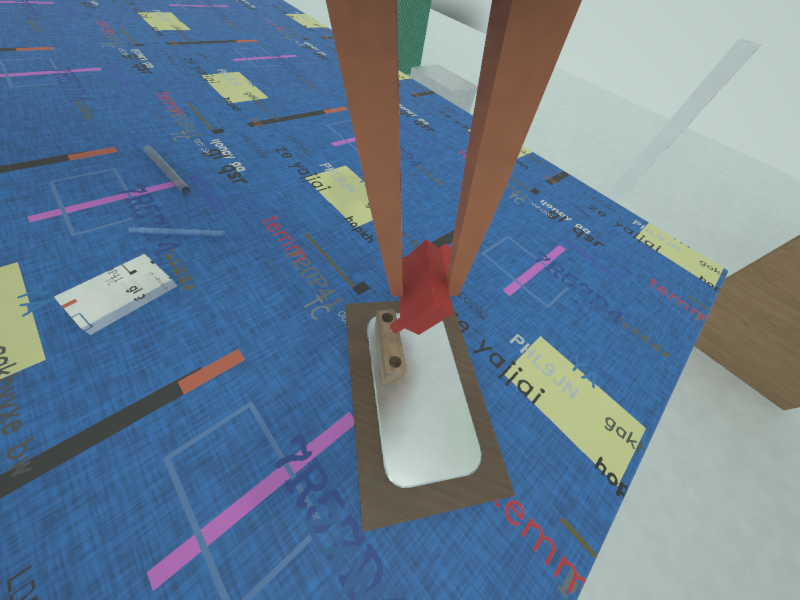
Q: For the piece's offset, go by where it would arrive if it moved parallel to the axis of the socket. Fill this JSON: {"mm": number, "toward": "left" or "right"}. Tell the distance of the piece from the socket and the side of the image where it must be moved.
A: {"mm": 3.5, "toward": "right"}

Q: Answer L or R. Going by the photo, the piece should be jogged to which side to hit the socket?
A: R

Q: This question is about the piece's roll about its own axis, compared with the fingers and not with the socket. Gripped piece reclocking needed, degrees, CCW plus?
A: -3°

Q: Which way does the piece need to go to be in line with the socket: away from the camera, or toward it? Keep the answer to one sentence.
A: It needs to go toward the camera.

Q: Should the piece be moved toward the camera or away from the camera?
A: toward the camera

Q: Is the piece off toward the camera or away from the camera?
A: away from the camera

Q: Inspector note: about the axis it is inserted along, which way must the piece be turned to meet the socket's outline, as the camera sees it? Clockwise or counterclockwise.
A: counterclockwise

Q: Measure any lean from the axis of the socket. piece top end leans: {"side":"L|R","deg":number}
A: {"side":"R","deg":30}

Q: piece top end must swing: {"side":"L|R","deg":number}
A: {"side":"L","deg":30}

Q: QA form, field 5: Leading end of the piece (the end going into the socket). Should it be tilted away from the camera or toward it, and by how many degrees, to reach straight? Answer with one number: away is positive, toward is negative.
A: 12°
